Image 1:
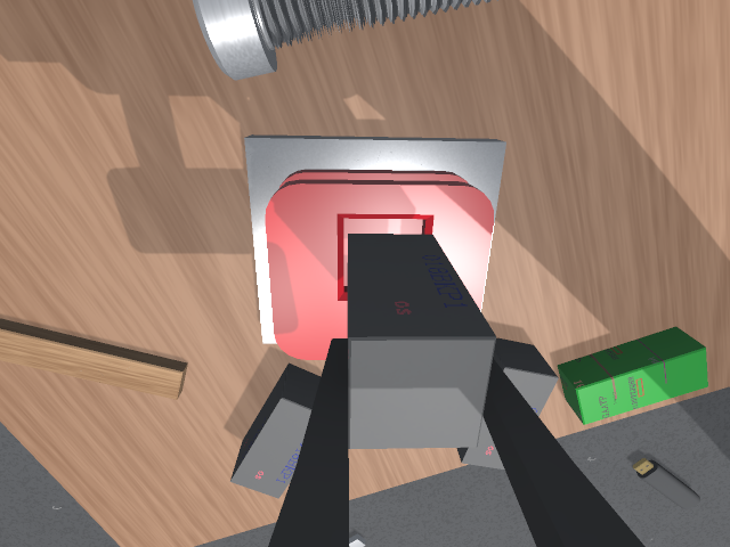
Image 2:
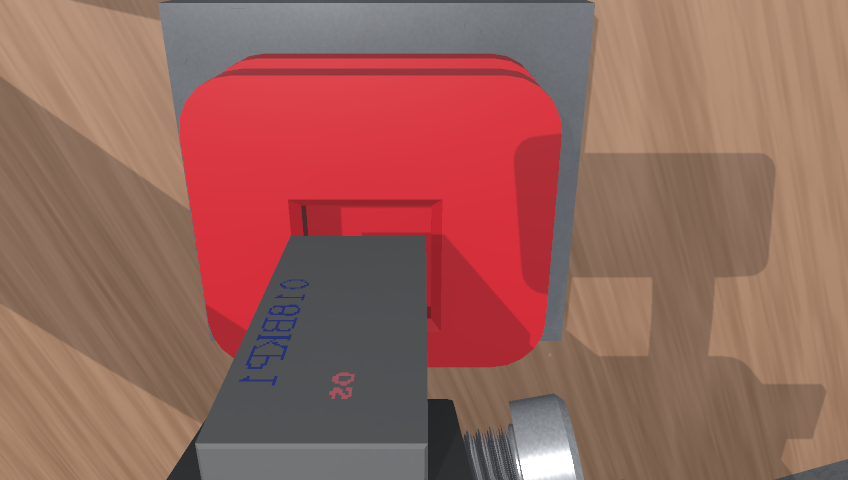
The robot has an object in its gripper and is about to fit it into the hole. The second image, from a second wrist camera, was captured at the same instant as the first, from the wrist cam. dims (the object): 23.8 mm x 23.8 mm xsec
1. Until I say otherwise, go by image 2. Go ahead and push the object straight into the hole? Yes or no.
Yes. It's lined up and straight, so guide it straight in.
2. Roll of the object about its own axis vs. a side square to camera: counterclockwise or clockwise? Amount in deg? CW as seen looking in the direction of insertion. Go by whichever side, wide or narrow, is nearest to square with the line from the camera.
11.1° counterclockwise
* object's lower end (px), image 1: (388, 272)
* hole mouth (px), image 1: (384, 259)
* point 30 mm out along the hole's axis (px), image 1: (394, 304)
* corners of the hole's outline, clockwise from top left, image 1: (343, 220), (427, 220), (420, 295), (343, 295)
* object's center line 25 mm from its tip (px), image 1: (398, 315)
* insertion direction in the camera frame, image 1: [-0.04, -0.39, 0.92]
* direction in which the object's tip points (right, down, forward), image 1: [-0.04, -0.39, 0.92]
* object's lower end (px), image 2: (361, 294)
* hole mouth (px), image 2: (367, 268)
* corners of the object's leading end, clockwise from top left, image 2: (290, 235), (426, 235), (425, 349), (301, 349)
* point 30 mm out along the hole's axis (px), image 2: (352, 354)
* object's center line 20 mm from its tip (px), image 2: (349, 356)
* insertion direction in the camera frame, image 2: [0.00, -0.41, 0.91]
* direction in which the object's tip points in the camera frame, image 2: [0.00, -0.40, 0.91]
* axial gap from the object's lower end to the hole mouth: 10 mm
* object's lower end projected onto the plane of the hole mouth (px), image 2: (365, 268)
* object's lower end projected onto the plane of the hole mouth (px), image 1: (385, 259)
